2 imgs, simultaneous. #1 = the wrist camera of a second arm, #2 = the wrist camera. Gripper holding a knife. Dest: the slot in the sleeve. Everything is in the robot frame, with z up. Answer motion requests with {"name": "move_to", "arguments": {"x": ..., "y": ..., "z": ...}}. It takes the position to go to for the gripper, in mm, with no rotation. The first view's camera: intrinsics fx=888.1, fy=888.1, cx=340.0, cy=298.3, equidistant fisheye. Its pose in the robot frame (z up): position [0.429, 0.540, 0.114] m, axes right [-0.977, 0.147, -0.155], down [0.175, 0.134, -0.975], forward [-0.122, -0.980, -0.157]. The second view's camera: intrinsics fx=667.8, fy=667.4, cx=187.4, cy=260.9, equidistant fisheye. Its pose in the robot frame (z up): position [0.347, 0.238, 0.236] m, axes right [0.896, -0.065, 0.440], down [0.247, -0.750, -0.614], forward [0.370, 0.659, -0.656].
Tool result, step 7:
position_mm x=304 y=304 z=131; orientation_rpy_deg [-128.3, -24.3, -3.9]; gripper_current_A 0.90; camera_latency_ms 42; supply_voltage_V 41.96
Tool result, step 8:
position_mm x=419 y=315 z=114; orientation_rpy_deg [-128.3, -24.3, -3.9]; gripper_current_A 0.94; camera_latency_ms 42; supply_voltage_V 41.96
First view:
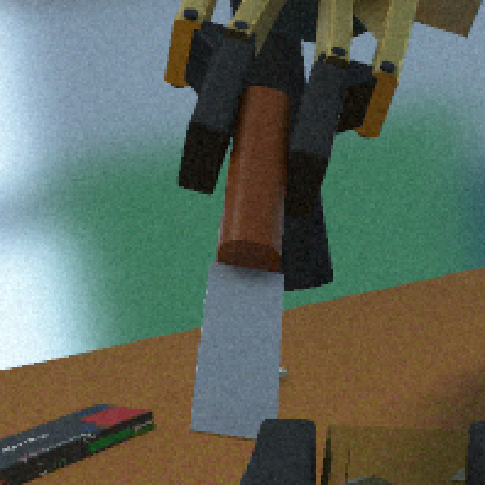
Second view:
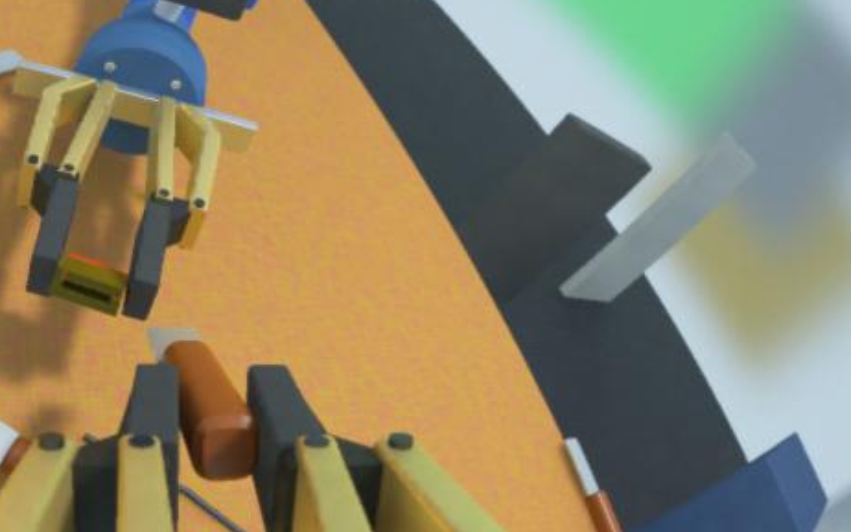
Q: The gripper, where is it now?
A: x=419 y=315 z=114
